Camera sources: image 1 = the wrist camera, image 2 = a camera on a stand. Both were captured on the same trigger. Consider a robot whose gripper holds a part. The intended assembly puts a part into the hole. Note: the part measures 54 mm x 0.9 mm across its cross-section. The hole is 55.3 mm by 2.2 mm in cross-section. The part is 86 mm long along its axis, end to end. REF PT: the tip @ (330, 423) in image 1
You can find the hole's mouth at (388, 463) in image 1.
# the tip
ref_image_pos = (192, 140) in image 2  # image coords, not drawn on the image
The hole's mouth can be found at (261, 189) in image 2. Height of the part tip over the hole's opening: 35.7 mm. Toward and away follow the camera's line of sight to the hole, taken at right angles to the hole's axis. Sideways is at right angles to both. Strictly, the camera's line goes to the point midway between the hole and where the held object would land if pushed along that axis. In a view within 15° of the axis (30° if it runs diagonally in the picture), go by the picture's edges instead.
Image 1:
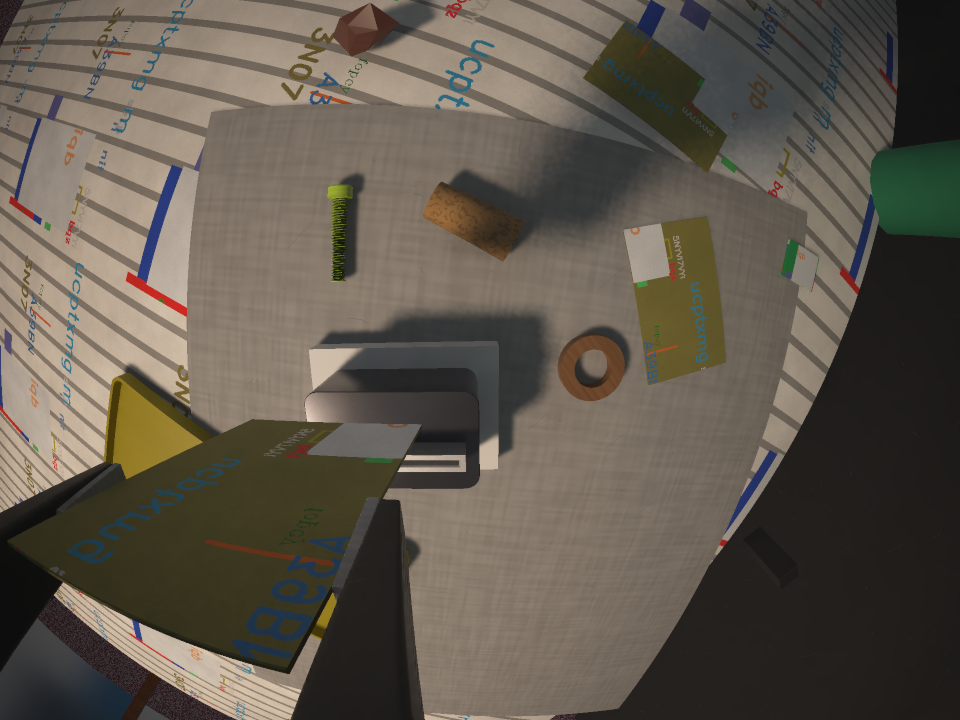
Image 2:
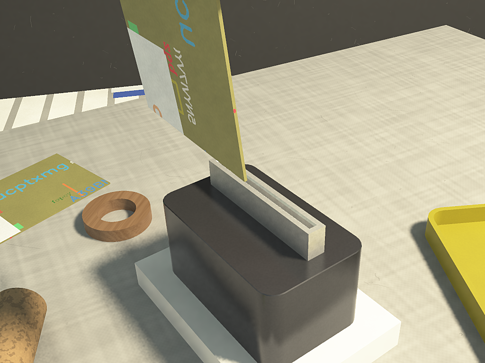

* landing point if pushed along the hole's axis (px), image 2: (201, 233)
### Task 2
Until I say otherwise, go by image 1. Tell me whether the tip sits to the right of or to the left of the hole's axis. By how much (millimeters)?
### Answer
left, 23 mm
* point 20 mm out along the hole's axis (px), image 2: (260, 142)
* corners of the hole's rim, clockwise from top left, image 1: (322, 459), (458, 461), (458, 466), (323, 463)
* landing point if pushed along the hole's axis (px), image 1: (360, 387)
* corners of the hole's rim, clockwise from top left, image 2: (218, 160), (222, 159), (313, 224), (308, 226)
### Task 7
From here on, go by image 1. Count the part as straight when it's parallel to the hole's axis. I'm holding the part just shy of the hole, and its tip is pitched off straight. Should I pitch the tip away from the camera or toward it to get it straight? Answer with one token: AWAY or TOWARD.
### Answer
TOWARD
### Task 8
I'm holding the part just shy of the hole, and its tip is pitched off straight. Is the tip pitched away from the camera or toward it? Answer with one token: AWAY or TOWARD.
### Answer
AWAY
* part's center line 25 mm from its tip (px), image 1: (293, 450)
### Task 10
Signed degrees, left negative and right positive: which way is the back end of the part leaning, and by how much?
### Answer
-6°
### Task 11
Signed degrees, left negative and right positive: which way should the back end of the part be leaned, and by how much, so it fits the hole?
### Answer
+6°
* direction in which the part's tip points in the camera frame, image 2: [0.12, 0.77, 0.63]
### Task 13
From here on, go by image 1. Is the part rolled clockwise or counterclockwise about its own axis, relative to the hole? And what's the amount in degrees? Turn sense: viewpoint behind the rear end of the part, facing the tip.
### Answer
0°
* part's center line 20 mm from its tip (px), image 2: (180, 82)
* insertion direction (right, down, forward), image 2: [0.04, 0.83, 0.55]
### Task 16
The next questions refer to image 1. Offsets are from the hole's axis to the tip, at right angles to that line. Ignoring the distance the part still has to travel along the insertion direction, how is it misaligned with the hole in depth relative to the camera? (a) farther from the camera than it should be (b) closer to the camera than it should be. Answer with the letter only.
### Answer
b
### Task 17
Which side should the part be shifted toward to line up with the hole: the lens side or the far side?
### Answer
the far side
